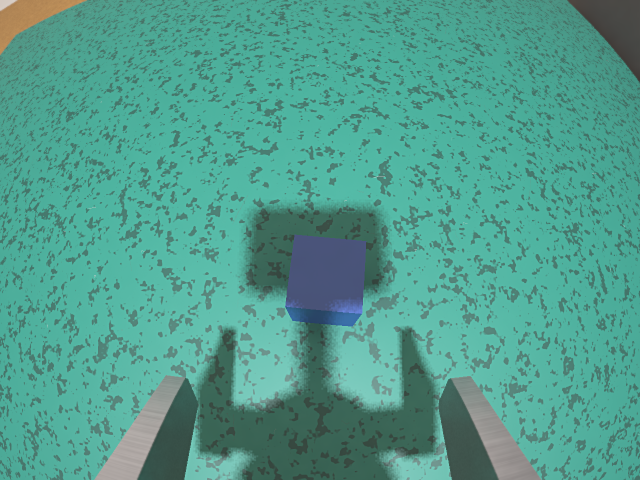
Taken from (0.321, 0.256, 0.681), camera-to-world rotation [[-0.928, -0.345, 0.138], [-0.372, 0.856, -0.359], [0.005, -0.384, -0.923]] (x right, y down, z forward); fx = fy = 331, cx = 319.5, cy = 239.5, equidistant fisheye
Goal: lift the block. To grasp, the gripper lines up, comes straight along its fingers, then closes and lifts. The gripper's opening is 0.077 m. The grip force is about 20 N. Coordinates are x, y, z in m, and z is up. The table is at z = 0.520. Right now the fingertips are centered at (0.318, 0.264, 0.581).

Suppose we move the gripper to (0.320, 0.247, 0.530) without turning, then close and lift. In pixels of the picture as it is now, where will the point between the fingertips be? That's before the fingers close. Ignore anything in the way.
(327, 352)

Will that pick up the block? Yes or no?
No

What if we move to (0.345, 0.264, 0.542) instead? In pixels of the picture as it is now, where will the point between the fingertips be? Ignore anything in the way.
(257, 364)

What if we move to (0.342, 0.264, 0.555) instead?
(260, 368)
